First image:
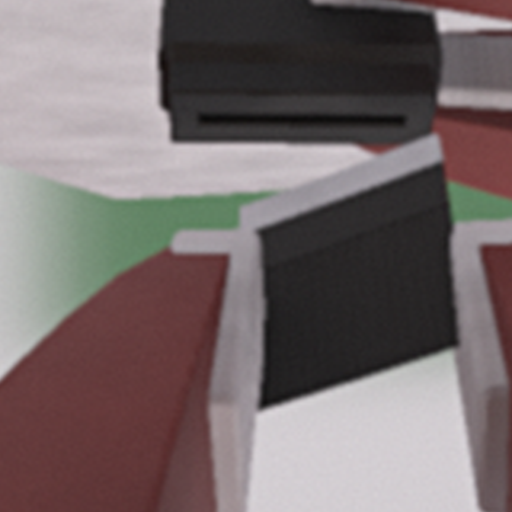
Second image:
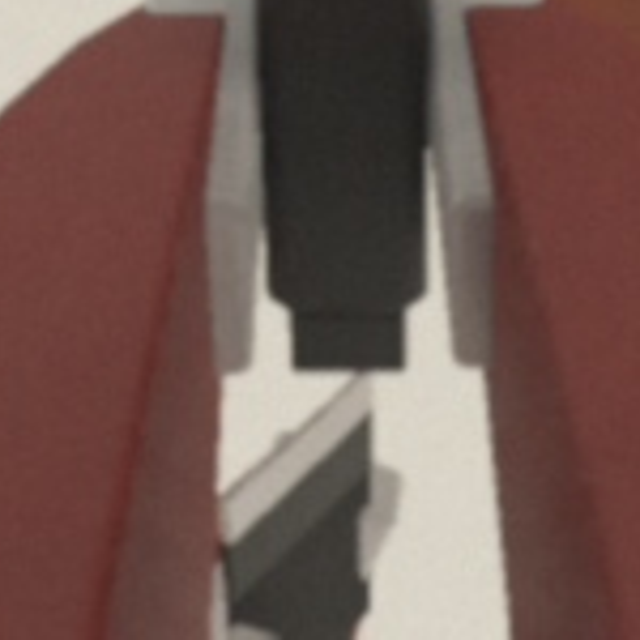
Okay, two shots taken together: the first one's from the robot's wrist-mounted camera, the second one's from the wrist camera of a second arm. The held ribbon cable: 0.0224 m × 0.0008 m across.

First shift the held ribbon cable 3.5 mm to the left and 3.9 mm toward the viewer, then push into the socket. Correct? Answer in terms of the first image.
No. That move goes the wrong way. Roll the held ribbon cable 28.2° clockwise, as seen from its back end. Move the held ribbon cable 3.5 mm to the left and 3.9 mm away from the viewer. Then slide it straight in.

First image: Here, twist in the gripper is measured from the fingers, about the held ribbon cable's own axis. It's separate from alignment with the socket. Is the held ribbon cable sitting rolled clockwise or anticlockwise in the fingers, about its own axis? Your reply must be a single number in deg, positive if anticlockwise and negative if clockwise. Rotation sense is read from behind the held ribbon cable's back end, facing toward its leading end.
23.1
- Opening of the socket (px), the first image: (302, 120)
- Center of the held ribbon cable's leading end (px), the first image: (338, 174)
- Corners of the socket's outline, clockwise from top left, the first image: (199, 114), (404, 116), (403, 125), (199, 124)
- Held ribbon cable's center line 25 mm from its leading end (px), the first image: (354, 362)
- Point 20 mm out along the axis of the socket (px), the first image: (309, 252)
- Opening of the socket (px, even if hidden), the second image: (353, 273)
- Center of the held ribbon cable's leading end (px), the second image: (301, 430)
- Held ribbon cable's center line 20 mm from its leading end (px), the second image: (304, 619)
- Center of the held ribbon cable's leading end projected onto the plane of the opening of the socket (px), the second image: (296, 293)
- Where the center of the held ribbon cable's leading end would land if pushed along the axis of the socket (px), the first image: (331, 92)
